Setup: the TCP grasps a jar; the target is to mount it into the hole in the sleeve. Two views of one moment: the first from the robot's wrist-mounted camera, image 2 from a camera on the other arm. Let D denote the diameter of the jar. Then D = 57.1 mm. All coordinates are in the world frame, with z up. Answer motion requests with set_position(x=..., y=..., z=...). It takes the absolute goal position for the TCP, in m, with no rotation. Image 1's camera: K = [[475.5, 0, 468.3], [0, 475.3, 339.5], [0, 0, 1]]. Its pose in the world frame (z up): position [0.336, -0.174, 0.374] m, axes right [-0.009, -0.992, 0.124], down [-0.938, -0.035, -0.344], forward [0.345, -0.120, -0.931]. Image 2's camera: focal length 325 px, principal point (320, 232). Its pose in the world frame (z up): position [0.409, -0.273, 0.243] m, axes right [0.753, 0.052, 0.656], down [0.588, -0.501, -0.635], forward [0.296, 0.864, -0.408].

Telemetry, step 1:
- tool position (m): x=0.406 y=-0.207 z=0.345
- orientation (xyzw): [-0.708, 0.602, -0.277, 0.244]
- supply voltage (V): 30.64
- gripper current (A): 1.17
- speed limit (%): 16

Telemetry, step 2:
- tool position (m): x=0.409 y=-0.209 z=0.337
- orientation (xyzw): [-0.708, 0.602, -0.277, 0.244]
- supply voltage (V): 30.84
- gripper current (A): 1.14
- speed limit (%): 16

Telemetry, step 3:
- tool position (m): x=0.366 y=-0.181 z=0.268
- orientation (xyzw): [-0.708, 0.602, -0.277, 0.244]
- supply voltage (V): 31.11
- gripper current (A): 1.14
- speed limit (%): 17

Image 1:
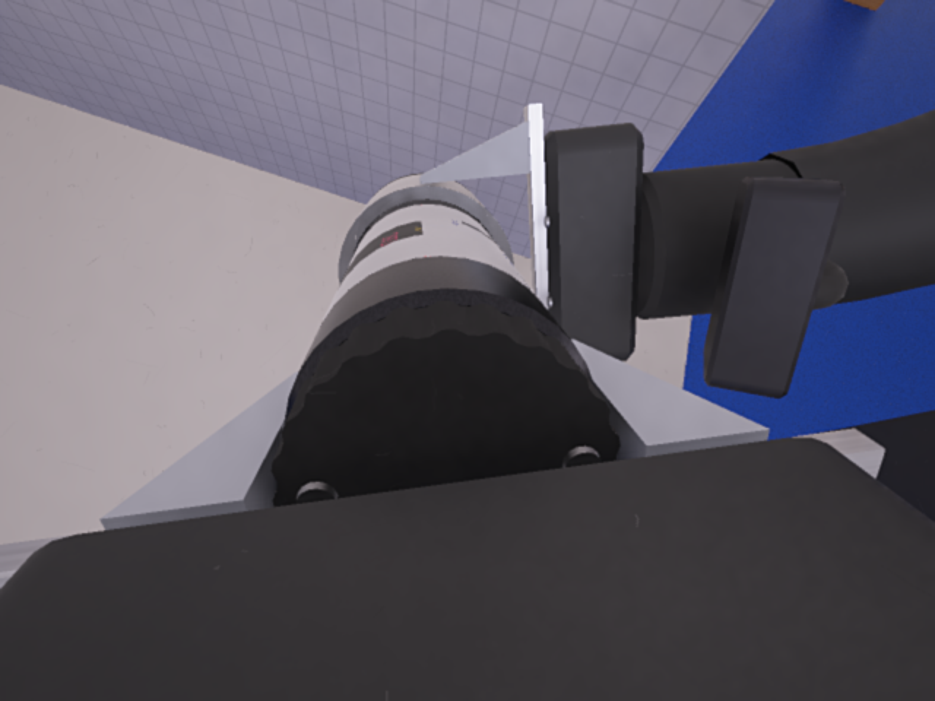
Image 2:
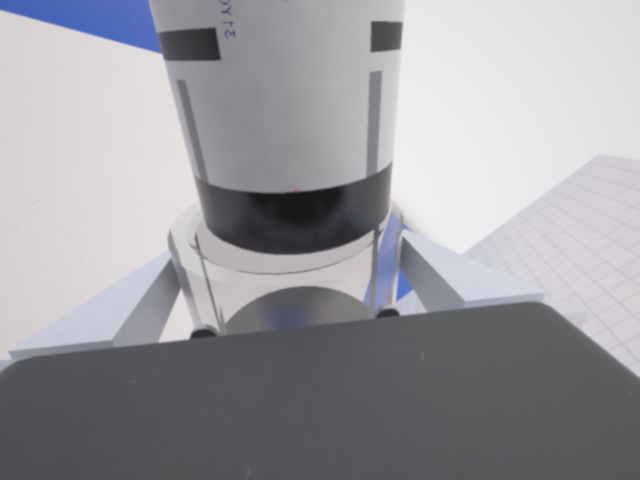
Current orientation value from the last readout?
[-0.708, 0.602, -0.277, 0.244]
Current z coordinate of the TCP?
0.268 m
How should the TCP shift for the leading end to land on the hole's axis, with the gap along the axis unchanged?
set_position(x=0.363, y=-0.181, z=0.266)
